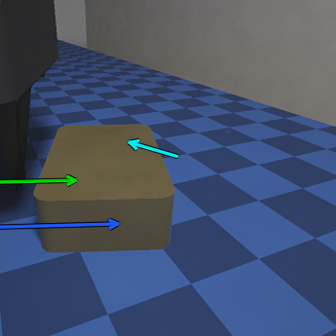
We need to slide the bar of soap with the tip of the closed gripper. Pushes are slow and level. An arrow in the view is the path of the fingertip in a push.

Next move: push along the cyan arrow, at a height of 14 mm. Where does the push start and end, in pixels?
From (176, 156) to (129, 142)

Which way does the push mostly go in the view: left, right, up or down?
left

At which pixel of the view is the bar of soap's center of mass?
(105, 175)

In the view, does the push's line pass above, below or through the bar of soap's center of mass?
Above it

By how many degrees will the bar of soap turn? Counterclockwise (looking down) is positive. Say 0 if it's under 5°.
19
